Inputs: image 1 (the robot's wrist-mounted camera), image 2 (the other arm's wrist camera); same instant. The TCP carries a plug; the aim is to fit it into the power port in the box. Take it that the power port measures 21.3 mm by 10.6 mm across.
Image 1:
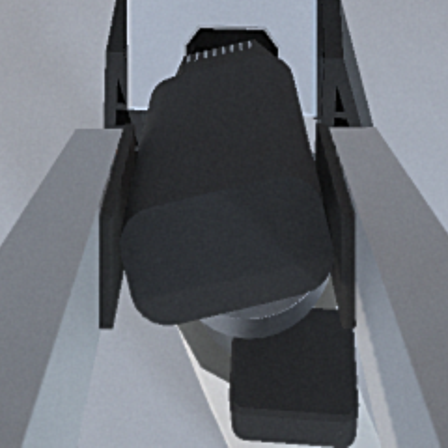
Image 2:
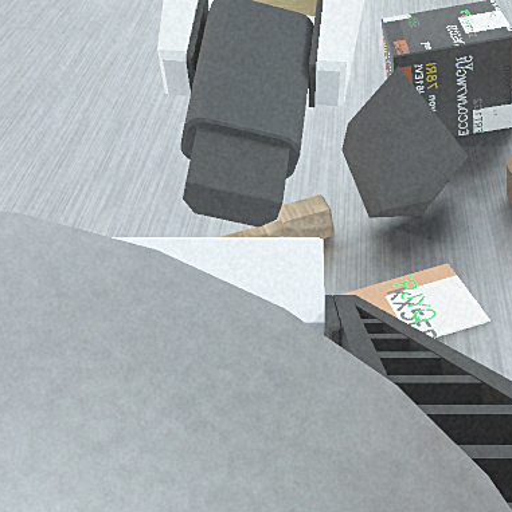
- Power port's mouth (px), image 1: (231, 51)
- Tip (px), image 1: (224, 72)
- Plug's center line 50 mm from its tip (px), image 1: (226, 218)
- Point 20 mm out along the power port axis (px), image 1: (223, 90)
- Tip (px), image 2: (230, 207)
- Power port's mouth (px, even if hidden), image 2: (224, 276)
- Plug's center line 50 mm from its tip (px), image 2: (257, 47)
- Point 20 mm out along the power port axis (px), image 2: (228, 196)
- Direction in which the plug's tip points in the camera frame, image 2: [-0.09, 0.87, -0.49]
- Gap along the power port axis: 20.0 mm
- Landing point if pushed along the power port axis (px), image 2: (227, 286)
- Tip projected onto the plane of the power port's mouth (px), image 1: (232, 35)
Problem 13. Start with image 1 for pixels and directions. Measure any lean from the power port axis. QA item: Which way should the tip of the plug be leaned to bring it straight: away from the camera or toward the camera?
The tip should be leaned 2° toward the camera.
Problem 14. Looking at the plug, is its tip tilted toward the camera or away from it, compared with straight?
away
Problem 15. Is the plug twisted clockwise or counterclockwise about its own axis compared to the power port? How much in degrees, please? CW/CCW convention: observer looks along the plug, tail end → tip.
Counterclockwise, 13 degrees
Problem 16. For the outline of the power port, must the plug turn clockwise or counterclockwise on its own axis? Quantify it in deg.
Clockwise, 13 degrees
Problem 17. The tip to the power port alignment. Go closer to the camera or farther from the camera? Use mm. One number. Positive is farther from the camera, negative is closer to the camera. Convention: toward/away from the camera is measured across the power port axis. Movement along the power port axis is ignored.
+3.7
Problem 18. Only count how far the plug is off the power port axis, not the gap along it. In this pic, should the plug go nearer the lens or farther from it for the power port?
Farther
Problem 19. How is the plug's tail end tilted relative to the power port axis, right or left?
Right
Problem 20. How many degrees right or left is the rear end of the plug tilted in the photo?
5° right.
